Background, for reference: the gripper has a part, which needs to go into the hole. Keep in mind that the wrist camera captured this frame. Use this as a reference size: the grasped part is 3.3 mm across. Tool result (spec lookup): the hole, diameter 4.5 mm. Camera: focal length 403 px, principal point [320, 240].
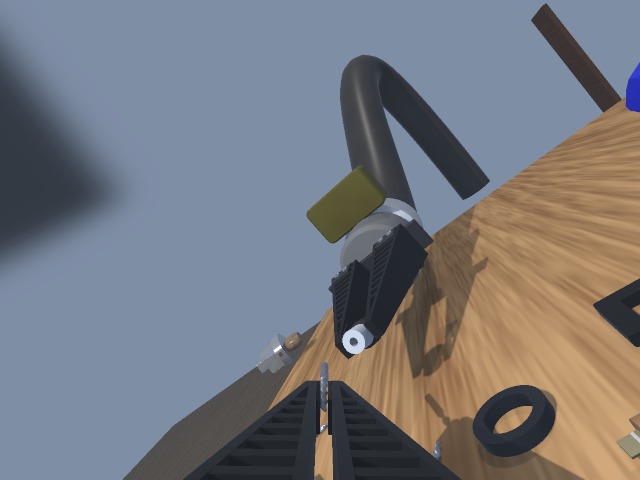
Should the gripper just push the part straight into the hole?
No. Tilt the part's rear end 25.1 degrees to the left and 5.1 degrees toward the bottom of the picture, pivoting on its leading end. Move the part 2.2 mm to the right and 2.5 mm toward the top of the picture. Then slide it straight in.
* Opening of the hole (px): [353, 341]
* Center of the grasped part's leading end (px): [324, 365]
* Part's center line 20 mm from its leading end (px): [324, 379]
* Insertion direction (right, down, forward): [0.44, -0.04, 0.90]
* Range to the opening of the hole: 21.1 cm
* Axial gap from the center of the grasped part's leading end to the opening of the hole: 30.1 mm
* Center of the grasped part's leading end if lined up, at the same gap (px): [328, 360]
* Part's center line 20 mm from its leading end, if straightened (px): [302, 381]
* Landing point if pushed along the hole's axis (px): [349, 346]
